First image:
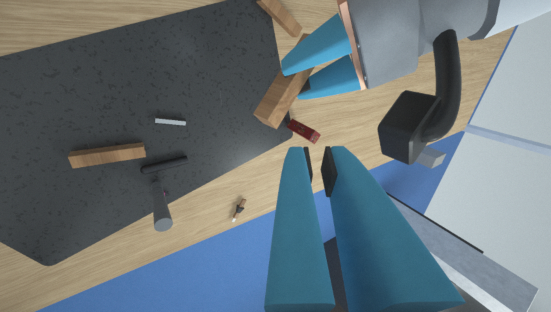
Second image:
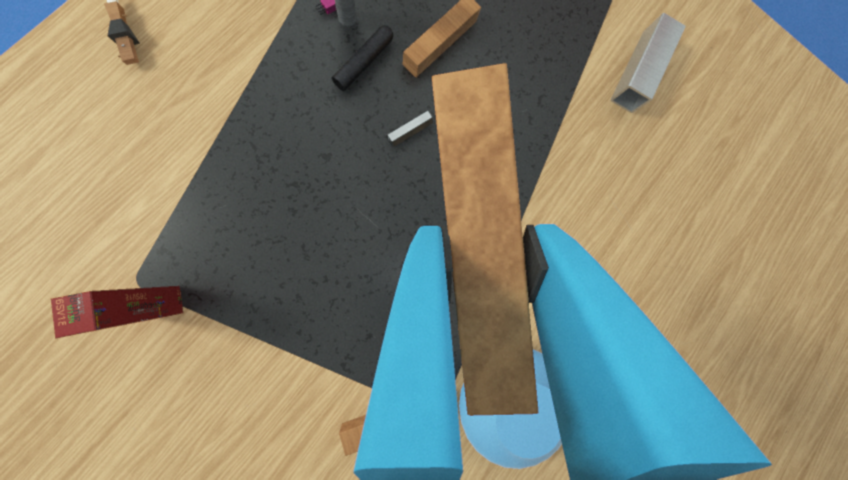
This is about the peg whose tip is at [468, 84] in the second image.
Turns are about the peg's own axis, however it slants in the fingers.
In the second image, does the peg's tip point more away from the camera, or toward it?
away
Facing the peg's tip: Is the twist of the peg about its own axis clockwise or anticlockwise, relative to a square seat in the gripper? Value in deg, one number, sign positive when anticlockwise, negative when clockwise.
-7
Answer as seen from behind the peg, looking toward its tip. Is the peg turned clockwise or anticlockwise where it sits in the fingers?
anticlockwise
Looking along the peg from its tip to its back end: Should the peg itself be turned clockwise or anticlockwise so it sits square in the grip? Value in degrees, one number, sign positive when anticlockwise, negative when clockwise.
7
